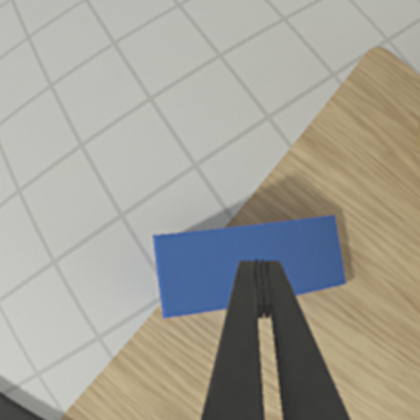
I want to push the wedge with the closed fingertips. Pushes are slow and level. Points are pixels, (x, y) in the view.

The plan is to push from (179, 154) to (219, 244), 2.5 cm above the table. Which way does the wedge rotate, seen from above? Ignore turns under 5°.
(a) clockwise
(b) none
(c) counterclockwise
b
